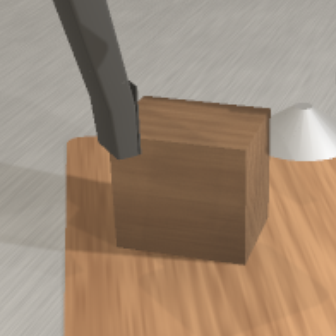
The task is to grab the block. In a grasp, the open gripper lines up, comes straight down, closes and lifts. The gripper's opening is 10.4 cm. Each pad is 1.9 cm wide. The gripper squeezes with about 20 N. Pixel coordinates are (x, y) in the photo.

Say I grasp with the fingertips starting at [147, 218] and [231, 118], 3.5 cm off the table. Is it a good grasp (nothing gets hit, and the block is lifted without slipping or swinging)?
Yes
